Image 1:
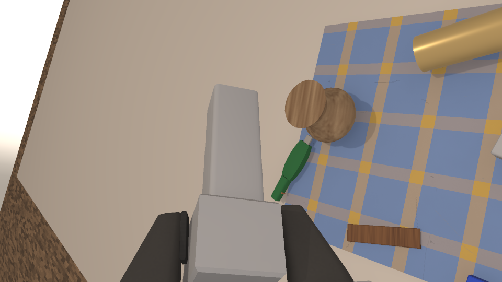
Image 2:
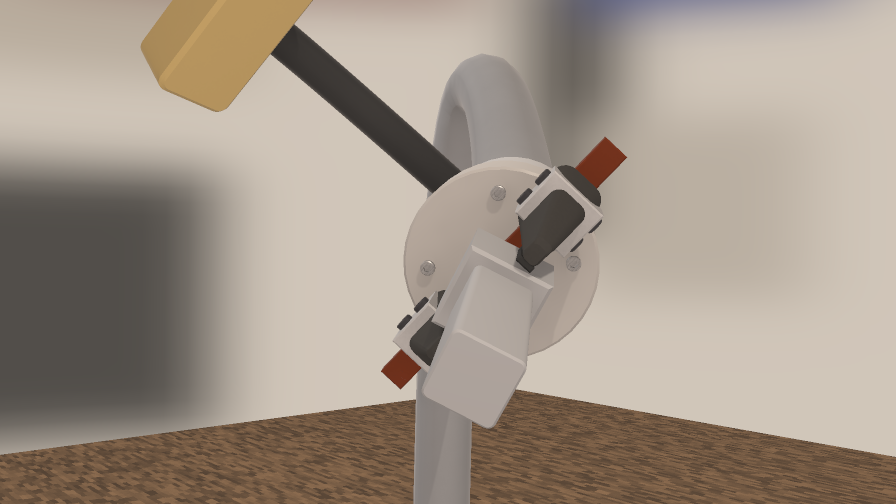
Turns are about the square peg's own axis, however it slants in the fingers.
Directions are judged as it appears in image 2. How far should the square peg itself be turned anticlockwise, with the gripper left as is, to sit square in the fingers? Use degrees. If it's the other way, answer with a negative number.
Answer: -15.8
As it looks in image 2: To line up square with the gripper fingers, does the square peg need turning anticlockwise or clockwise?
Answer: Clockwise
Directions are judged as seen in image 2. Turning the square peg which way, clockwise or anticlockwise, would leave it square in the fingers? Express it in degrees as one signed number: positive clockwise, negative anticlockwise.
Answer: 15.8
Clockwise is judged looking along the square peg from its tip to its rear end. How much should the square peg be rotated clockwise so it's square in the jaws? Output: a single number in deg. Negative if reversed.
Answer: 15.8
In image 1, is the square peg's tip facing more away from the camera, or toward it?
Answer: Away
